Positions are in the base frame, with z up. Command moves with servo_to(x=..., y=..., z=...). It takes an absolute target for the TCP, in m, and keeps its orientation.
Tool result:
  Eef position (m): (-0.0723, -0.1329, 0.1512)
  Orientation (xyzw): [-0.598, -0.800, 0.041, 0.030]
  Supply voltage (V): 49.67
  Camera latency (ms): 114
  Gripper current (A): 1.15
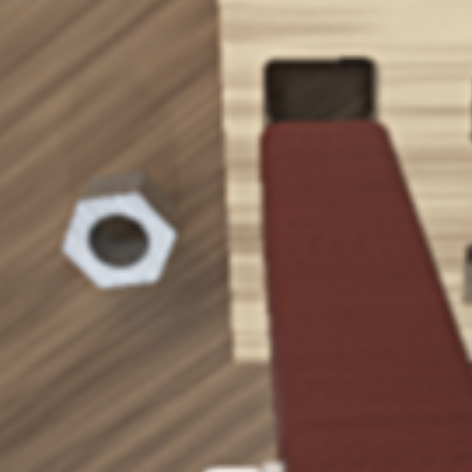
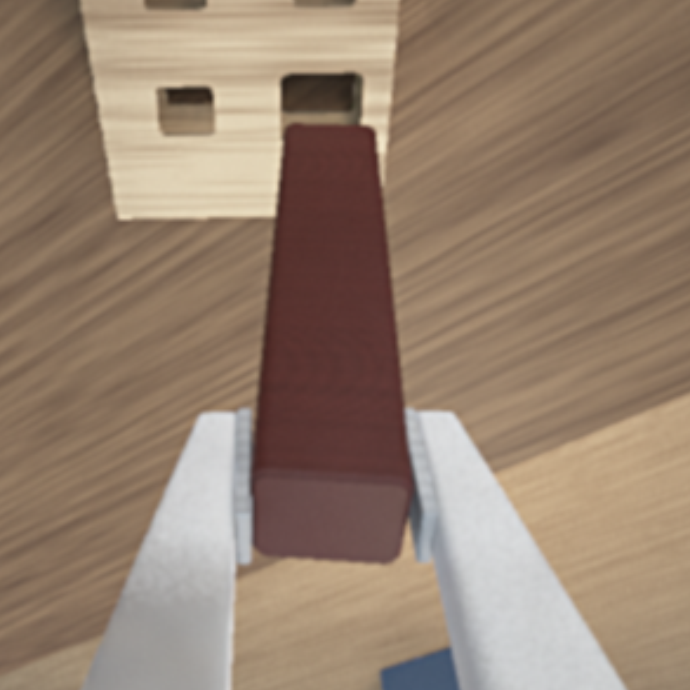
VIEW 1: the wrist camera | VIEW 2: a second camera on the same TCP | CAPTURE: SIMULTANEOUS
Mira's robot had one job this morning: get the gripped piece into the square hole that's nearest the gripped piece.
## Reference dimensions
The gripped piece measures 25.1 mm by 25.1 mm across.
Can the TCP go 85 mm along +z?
servo_to(x=-0.0723, y=-0.1329, z=0.2362)
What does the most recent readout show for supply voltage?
49.67 V
